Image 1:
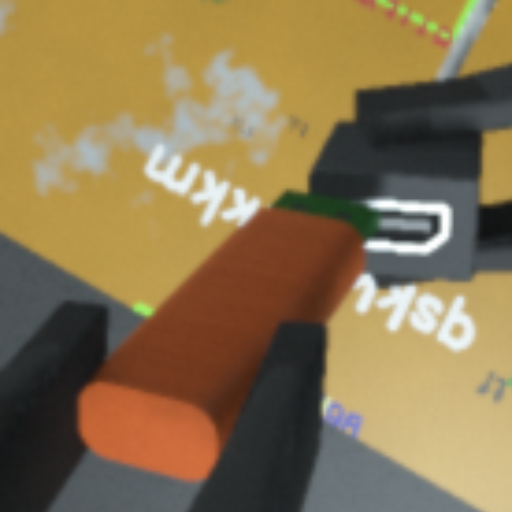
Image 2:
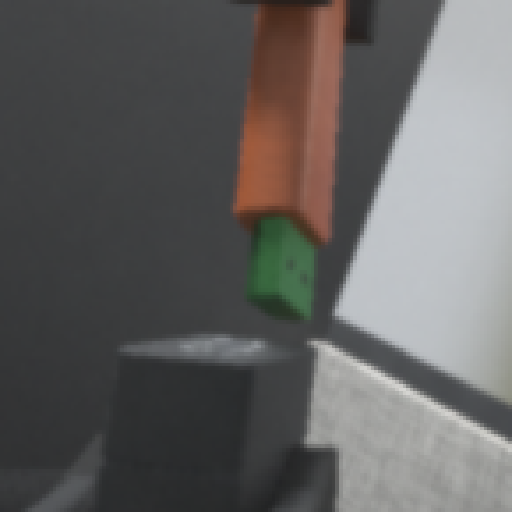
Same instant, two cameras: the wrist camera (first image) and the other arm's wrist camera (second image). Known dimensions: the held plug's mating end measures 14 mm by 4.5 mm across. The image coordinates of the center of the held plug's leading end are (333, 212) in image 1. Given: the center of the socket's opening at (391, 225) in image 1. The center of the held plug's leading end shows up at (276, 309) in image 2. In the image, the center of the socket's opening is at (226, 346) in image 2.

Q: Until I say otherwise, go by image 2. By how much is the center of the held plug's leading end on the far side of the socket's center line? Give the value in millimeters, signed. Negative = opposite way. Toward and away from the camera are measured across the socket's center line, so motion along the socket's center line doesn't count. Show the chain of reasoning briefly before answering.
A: Image 2: leading end at (276, 309), socket at (226, 346)
Image 1: leading end at (333, 212), socket at (391, 225)
Let g be the gap along the axis, d the offset away from image 2's camera, and s the offset to the right in image 2
s ≈ 5.0 mm
In image 2 it looks 4.4 mm out along the axis: 1.0 g + 0.09 d = 4.4
In image 1 it looks -8.1 mm across the axis (right is positive): -0.87 d - 0.5 s = -8.1
Solving: g = 3.8 mm, d = 6.4 mm
Answer: 6.4

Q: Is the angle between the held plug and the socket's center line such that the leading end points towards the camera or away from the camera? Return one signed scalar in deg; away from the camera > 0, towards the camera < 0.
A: -15

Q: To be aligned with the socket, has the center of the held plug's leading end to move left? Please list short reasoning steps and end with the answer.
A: Leading end at (276, 309), socket at (226, 346)
Gap along the axis ≈ 3.9 mm
Pushed straight in, it lands at (271, 344)
Its miss has a component of 44.6 px right
Scale that way ≈ 8.98 px/mm
Offset = 44.6 / 8.98 = 5.0 mm
Answer: Yes

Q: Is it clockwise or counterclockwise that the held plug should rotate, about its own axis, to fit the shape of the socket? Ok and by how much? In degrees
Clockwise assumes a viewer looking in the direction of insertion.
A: 1° counterclockwise
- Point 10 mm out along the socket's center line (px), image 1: (383, 254)
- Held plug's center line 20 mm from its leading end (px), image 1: (269, 287)
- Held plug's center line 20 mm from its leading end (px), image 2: (290, 145)
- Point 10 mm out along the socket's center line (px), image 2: (239, 251)
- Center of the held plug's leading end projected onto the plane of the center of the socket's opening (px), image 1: (337, 202)

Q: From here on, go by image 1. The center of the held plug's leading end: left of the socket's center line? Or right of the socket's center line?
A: Left
